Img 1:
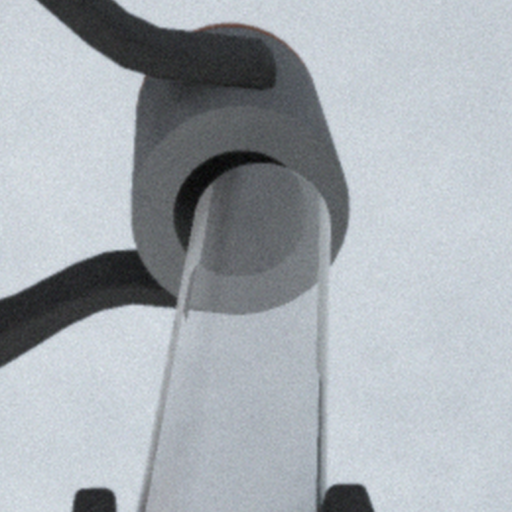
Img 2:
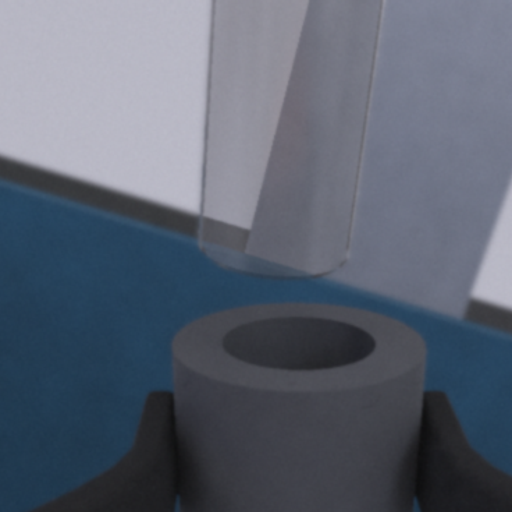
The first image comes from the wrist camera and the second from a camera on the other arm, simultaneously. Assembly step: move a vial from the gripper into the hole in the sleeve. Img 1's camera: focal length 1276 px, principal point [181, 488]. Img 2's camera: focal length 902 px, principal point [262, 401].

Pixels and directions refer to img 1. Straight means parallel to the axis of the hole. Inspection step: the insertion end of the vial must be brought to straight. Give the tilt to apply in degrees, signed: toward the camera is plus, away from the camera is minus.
-3°
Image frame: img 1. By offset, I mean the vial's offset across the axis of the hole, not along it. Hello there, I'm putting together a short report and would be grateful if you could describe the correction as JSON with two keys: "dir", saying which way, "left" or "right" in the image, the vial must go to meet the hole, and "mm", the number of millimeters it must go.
{"dir": "left", "mm": 3}
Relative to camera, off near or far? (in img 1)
Near
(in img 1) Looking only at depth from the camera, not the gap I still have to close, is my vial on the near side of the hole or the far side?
It's on the near side.
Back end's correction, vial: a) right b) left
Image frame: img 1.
a
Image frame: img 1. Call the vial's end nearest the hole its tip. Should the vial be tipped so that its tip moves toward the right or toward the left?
Its tip should move toward the left.
